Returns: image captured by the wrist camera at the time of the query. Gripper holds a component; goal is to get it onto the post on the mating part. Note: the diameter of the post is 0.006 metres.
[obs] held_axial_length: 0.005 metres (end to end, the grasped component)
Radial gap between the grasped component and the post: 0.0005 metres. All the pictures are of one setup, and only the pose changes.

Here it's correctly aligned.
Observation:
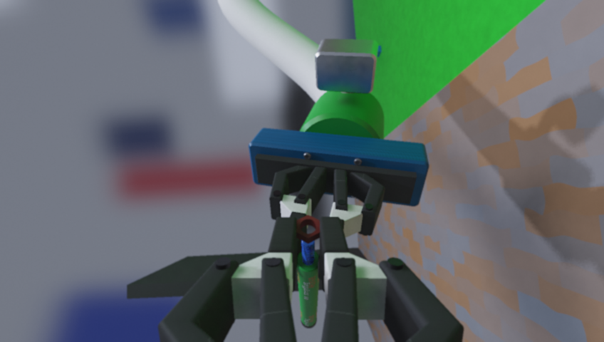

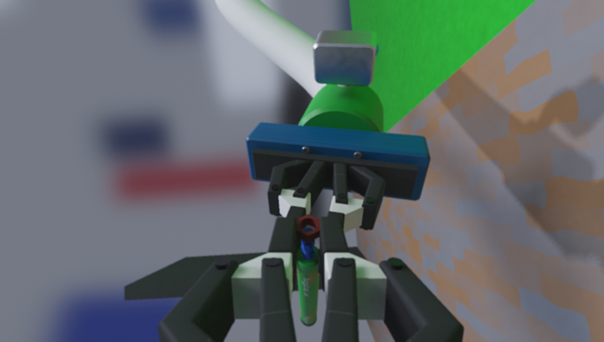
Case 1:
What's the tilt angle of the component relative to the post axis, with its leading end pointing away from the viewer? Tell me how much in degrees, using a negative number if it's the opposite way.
-6
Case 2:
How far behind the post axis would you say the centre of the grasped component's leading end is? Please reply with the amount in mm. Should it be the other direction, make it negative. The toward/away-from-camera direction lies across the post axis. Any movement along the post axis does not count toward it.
+0.3
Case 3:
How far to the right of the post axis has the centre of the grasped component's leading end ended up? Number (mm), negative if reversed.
0.0
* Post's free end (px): [308, 233]

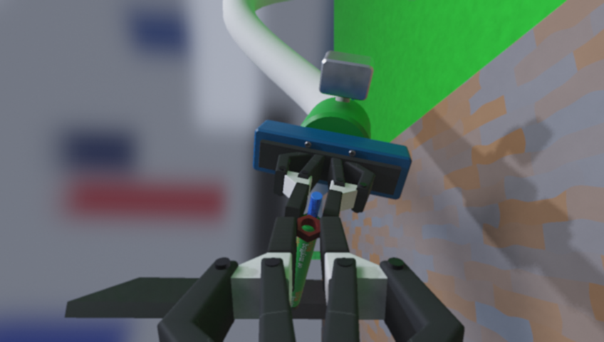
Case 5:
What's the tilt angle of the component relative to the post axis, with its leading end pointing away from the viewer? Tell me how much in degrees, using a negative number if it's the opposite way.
+2
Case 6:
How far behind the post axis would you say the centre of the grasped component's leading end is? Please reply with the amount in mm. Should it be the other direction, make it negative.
-28.3
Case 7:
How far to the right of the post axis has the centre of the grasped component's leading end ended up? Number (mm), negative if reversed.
-0.5
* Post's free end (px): [316, 195]

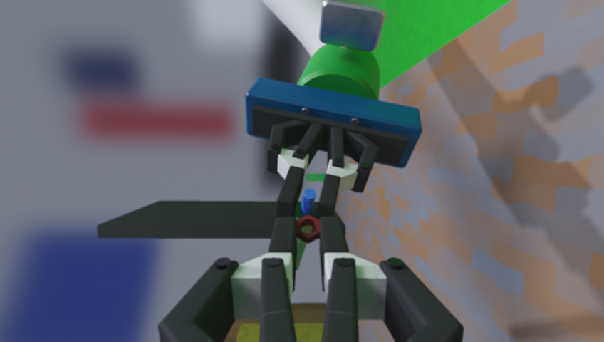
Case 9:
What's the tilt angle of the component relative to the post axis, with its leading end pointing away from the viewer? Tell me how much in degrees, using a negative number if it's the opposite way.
-7
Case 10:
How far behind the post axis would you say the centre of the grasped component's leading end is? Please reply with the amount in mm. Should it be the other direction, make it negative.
-18.9
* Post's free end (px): [309, 193]

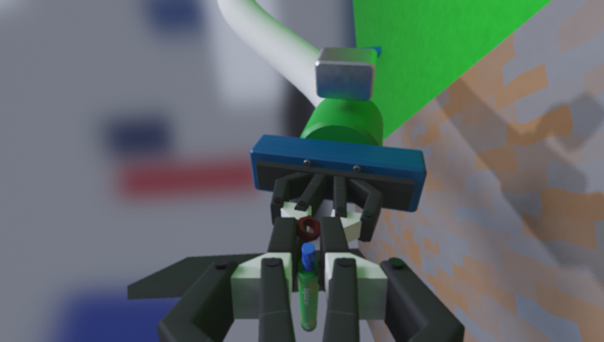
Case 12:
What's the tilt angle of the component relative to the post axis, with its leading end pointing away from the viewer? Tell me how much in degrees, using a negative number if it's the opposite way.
-5
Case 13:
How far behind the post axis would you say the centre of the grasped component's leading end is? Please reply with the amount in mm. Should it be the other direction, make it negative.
+1.1
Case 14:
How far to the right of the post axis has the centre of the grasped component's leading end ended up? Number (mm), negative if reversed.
-1.0
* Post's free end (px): [308, 247]
